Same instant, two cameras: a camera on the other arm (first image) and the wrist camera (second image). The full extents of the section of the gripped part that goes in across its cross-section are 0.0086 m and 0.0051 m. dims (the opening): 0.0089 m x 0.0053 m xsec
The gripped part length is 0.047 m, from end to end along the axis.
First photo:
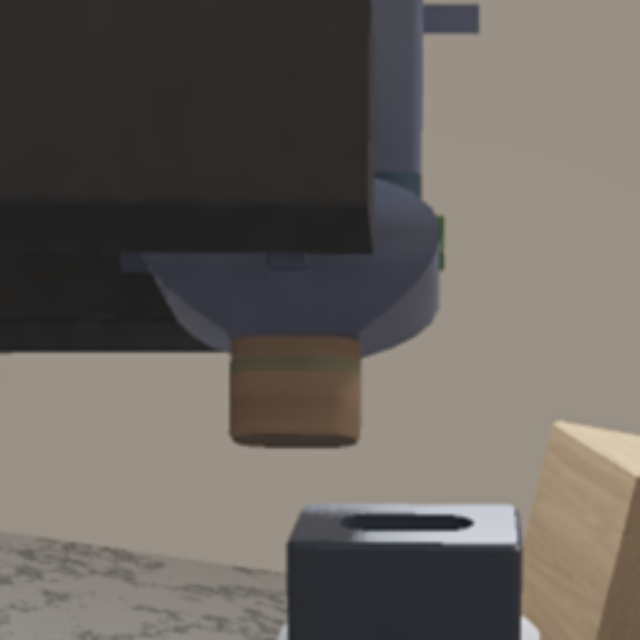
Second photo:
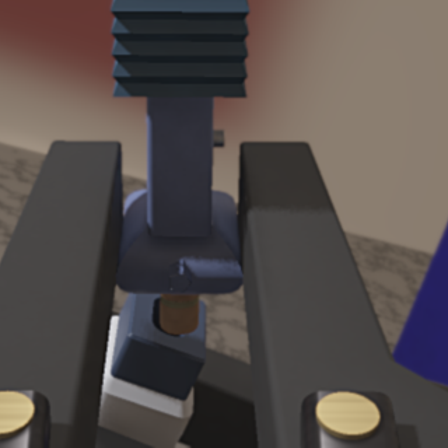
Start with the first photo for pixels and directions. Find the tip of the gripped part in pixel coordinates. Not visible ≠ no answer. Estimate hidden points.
(294, 441)
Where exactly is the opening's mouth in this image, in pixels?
(407, 522)
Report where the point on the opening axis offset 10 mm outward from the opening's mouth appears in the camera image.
(407, 370)
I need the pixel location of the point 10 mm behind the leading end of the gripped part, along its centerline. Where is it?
(297, 291)
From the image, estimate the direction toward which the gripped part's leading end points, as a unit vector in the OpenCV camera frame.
[-0.01, 1.00, -0.10]
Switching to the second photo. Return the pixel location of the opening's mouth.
(169, 316)
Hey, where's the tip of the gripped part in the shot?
(179, 316)
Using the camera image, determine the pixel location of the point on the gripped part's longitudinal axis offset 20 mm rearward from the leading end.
(180, 181)
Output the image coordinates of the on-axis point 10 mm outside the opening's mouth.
(196, 260)
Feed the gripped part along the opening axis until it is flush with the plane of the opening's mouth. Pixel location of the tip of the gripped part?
(165, 346)
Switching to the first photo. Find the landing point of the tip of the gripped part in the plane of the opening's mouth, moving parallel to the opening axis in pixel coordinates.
(296, 519)
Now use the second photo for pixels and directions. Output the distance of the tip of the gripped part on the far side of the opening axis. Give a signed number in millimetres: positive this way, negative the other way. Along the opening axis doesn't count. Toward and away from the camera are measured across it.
-7.3
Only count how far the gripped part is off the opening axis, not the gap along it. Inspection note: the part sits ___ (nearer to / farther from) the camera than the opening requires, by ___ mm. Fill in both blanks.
Nearer to, 7.3 mm
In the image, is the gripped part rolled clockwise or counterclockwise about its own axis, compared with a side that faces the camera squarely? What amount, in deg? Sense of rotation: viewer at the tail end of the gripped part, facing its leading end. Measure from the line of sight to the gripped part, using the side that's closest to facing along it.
0°
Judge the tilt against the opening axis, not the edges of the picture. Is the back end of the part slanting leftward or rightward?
It slants leftward.
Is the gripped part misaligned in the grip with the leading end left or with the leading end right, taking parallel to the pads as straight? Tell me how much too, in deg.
0°
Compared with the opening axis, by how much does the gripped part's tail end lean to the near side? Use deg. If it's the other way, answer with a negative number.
+5
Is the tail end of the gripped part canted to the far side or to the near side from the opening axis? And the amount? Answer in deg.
5° to the near side
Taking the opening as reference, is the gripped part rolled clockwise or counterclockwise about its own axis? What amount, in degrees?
1° counterclockwise
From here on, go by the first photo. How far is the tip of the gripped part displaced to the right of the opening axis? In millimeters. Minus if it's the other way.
-7.3
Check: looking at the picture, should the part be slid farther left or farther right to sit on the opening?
Farther right
